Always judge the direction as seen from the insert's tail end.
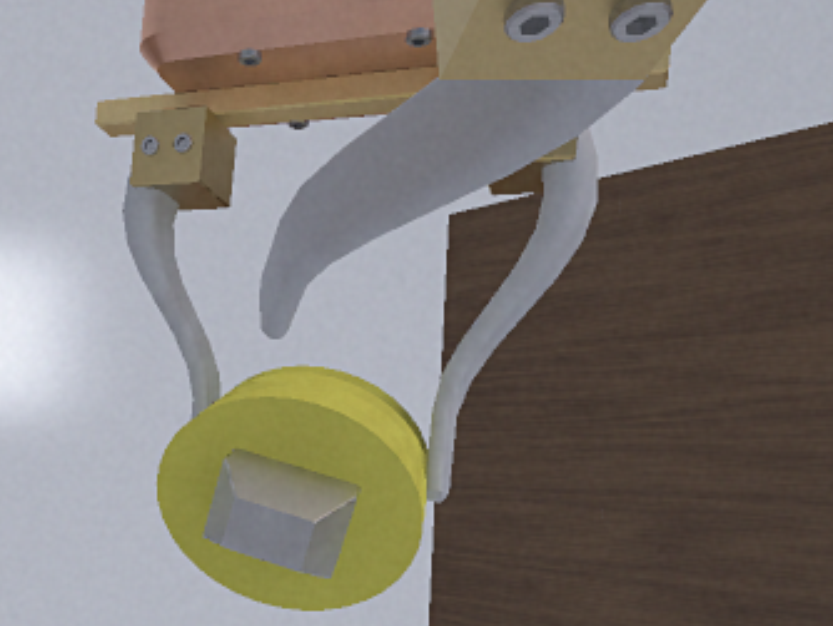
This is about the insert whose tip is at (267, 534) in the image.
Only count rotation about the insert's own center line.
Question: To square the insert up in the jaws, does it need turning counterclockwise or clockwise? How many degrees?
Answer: 16° clockwise
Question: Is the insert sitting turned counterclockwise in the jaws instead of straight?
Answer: yes
